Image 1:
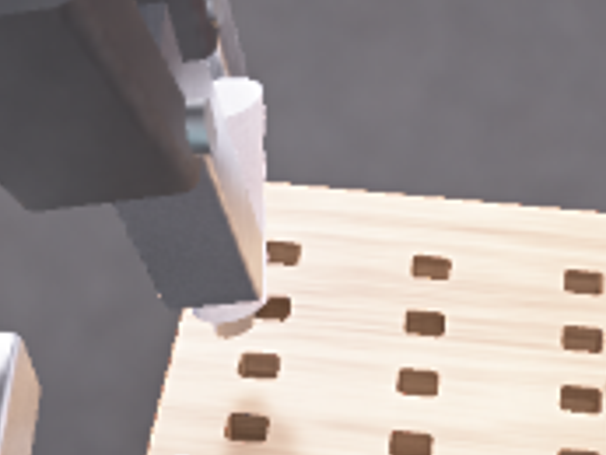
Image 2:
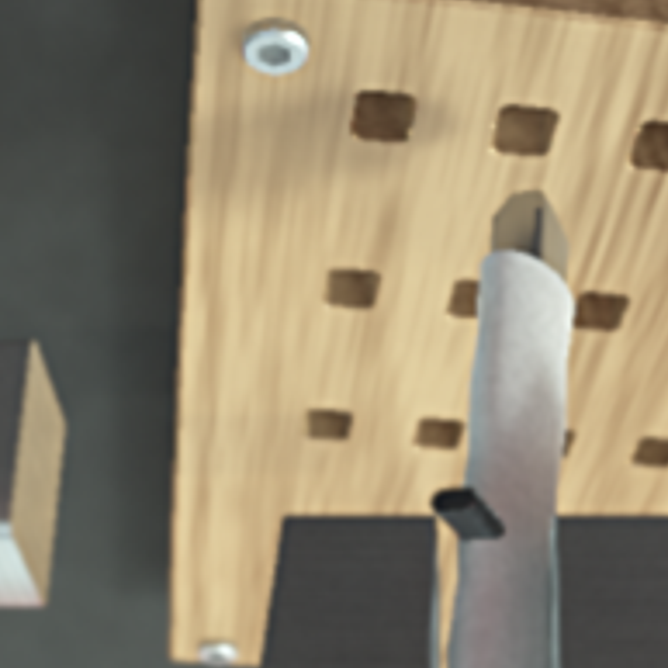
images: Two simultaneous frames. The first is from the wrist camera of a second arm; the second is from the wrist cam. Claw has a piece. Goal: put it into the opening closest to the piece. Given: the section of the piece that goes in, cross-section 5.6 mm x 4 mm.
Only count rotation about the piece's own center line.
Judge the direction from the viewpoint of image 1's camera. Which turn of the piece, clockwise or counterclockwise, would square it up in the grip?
clockwise
